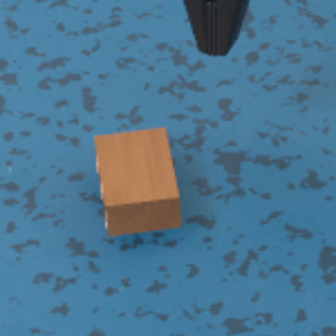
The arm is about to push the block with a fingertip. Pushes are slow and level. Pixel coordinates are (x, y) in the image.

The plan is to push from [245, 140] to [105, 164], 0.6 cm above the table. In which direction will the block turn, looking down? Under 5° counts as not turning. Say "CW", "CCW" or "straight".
CCW
